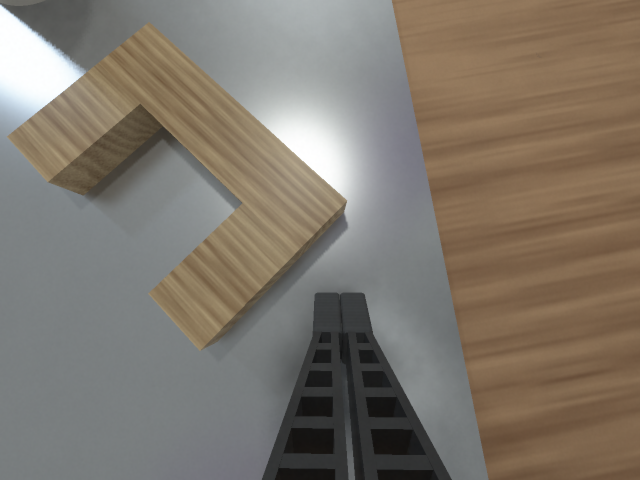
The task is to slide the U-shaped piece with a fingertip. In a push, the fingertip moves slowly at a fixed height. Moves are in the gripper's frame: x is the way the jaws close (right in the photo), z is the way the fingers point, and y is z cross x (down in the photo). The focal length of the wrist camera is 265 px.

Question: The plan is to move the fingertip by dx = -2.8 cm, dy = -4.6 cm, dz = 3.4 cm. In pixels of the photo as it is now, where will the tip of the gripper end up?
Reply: (273, 170)

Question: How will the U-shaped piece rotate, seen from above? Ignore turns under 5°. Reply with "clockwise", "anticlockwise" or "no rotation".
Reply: anticlockwise

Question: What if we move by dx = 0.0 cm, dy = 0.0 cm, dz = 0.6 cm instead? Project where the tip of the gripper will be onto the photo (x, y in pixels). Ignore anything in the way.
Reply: (338, 298)

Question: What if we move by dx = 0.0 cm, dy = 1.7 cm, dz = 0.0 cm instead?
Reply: (337, 340)

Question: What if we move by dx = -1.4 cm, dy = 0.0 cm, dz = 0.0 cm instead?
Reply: (303, 307)
